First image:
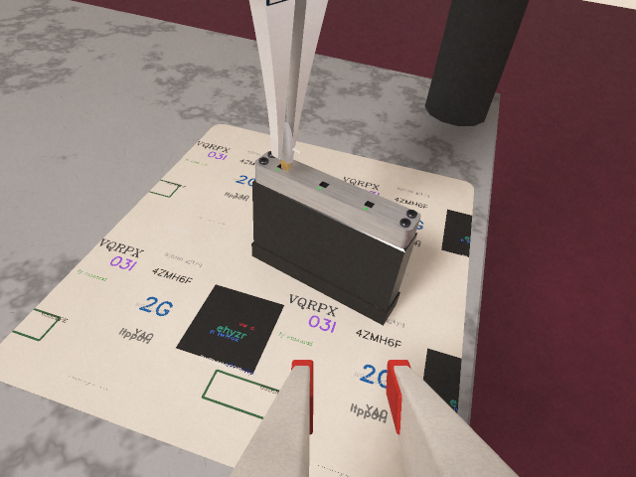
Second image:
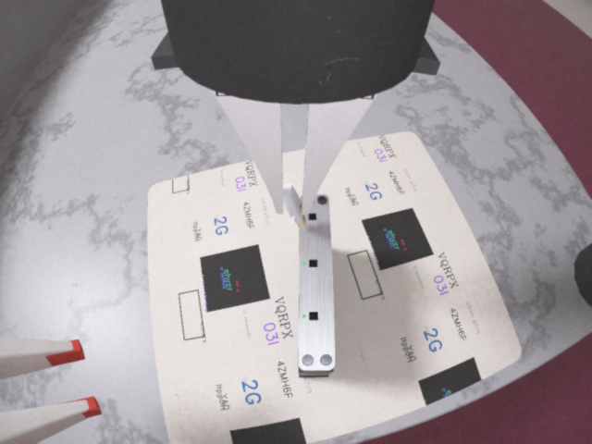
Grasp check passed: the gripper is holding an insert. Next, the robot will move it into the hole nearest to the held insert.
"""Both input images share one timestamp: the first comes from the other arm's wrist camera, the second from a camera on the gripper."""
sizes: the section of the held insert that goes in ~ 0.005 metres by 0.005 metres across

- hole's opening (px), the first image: (282, 166)
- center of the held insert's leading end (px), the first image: (286, 167)
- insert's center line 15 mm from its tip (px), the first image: (284, 150)
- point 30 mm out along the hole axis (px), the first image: (283, 126)
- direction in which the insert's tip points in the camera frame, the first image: [0.03, 0.59, 0.81]
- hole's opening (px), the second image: (312, 216)
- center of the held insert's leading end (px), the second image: (301, 222)
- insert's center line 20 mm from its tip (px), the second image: (294, 206)
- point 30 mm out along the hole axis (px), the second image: (313, 190)
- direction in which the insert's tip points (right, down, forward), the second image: [0.24, 0.48, 0.84]
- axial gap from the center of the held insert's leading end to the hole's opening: 6 mm
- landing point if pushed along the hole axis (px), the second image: (302, 227)
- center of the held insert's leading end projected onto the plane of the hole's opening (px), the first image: (286, 175)
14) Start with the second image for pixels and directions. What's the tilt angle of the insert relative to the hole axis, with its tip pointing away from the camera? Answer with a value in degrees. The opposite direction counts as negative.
0
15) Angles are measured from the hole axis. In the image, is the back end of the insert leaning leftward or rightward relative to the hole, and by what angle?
Leftward, 12°
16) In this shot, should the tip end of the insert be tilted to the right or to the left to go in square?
It should be tilted to the left.
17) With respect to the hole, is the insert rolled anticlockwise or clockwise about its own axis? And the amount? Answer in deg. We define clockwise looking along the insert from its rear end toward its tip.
Unclear from this view: probably between 32° clockwise and 3° anticlockwise. A closer look or another angle would help.
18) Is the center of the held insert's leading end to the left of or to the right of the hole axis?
left
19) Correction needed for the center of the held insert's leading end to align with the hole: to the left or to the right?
right
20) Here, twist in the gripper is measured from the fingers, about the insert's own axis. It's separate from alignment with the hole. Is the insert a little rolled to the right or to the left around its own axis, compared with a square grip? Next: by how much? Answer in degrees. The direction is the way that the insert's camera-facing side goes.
Can't tell exactly from this view: probably between 16° left and 19° right. A closer look or another angle would help.
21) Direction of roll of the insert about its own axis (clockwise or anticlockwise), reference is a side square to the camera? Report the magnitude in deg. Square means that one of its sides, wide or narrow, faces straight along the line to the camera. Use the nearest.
Can't tell exactly from this view: somewhere between 30° clockwise and 5° anticlockwise. A closer look or another angle would help.
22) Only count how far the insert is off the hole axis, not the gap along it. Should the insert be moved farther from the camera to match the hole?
Yes
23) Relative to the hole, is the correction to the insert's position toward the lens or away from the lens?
Away from the lens
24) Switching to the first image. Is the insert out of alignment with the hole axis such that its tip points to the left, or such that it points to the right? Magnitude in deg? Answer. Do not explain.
7° right
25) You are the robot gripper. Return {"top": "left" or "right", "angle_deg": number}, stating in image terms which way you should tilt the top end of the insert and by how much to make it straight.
{"top": "right", "angle_deg": 7}
